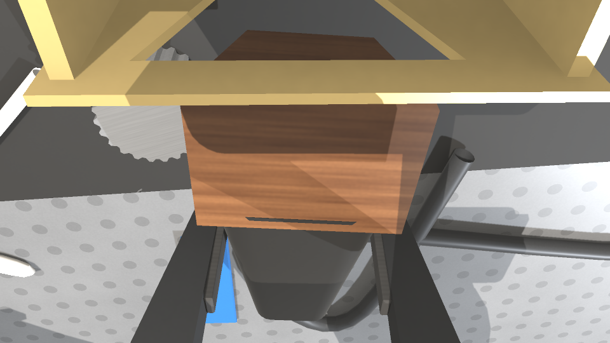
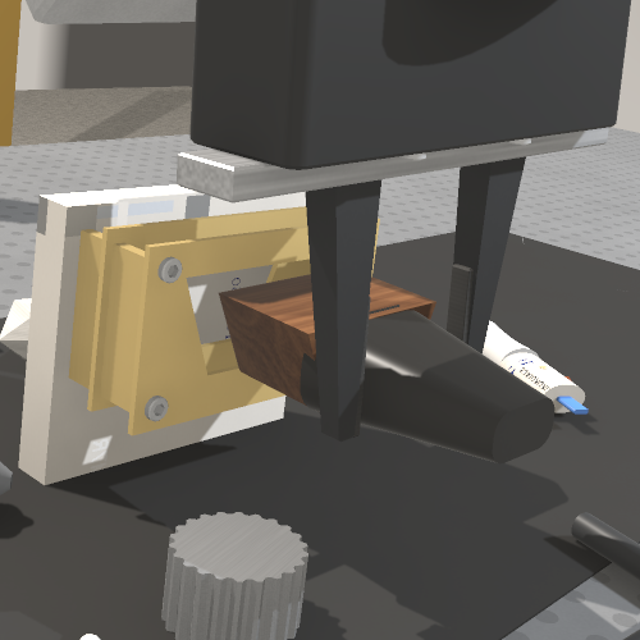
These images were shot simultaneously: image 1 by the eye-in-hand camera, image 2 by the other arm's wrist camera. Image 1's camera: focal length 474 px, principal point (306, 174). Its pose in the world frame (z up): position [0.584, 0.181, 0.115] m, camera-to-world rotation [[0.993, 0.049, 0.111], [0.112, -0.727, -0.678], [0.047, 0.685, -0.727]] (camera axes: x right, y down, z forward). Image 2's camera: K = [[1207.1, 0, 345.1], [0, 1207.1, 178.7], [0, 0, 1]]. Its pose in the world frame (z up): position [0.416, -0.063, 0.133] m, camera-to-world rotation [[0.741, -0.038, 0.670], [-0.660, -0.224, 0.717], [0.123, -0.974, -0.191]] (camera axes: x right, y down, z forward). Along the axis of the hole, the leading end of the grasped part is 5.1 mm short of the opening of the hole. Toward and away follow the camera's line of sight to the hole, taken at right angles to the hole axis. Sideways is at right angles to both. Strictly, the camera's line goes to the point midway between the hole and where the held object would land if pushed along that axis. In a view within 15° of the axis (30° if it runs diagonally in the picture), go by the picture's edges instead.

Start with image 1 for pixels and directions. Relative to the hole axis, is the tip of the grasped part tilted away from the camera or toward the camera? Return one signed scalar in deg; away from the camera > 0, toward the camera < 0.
0.3

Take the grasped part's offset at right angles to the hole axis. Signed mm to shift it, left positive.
2.3 mm

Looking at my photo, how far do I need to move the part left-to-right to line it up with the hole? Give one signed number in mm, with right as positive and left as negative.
-2.3 mm

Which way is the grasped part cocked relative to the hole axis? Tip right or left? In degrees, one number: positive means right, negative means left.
2.4

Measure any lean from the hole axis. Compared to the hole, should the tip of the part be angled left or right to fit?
Left.

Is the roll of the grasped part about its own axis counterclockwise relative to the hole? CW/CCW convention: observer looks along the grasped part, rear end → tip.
yes
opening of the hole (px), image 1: (297, 29)
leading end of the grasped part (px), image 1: (311, 60)
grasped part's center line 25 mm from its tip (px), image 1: (302, 172)
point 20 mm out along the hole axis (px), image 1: (296, 130)
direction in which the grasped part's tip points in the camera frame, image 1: [0.06, -0.73, -0.68]
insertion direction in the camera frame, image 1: [0.02, -0.73, -0.69]
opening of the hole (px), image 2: (256, 316)
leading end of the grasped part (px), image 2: (278, 318)
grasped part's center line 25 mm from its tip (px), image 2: (353, 352)
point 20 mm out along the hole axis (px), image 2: (316, 342)
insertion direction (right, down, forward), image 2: [-0.72, -0.22, 0.65]
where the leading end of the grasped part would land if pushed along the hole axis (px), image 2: (263, 312)
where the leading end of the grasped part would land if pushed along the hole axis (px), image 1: (312, 31)
